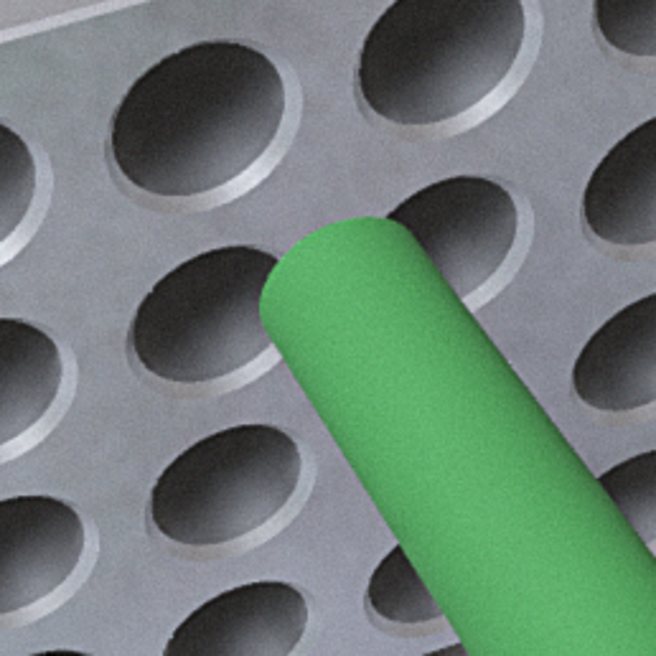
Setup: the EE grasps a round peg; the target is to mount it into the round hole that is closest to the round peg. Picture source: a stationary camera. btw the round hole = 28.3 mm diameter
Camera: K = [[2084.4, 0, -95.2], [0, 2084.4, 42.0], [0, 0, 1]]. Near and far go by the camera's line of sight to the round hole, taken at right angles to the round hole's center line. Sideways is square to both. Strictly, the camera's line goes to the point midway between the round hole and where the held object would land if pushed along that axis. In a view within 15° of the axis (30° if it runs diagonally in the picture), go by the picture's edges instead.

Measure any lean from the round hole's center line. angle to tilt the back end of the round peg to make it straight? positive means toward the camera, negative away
+2°
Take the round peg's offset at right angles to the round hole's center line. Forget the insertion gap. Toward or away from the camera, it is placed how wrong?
Too far away from the camera
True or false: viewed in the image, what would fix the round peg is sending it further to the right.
False
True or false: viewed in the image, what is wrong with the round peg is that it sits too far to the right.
True
